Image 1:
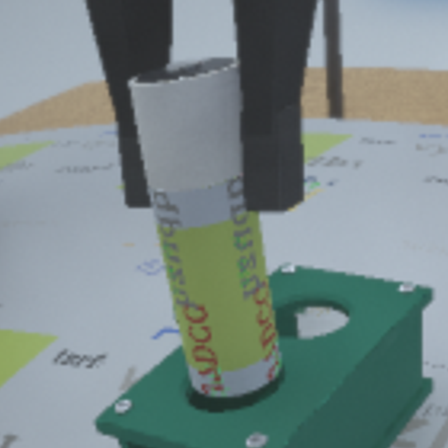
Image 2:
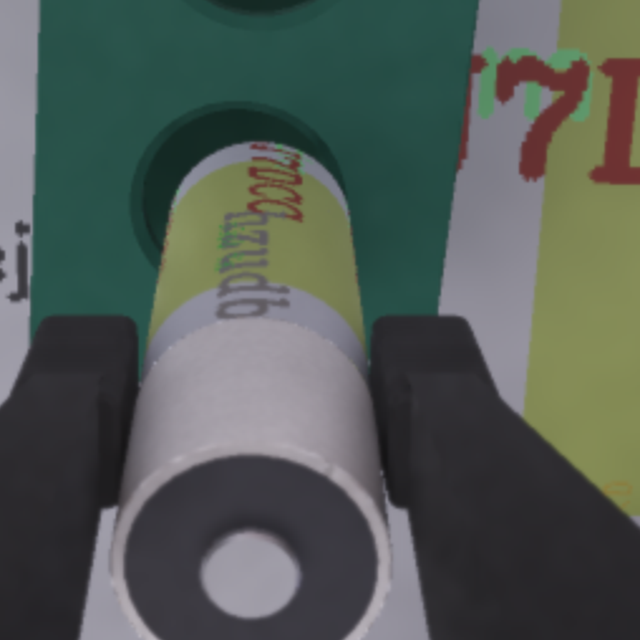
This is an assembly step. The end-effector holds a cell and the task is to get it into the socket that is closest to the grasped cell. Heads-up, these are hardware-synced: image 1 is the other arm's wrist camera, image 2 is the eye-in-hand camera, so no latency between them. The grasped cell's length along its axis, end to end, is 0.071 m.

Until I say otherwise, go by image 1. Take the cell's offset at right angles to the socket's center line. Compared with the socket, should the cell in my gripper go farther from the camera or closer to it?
It should go farther from the camera.
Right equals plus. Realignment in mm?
-1 mm
